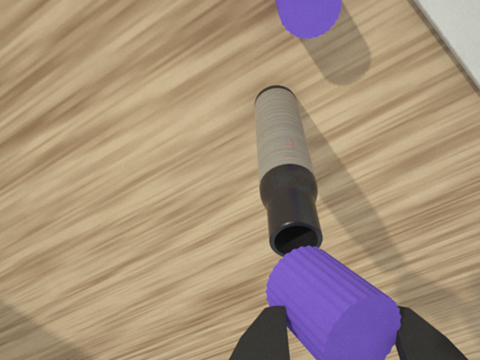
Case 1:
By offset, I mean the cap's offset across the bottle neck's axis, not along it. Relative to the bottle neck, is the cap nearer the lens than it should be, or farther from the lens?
Farther
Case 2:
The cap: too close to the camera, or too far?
Too far
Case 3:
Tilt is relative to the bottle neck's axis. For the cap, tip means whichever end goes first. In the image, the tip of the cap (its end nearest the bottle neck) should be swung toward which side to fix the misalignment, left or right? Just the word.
right
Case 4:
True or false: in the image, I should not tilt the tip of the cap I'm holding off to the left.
True
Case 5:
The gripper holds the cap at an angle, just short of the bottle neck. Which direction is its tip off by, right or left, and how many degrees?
Left, 28 degrees
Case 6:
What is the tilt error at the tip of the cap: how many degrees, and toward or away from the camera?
15° away from the camera
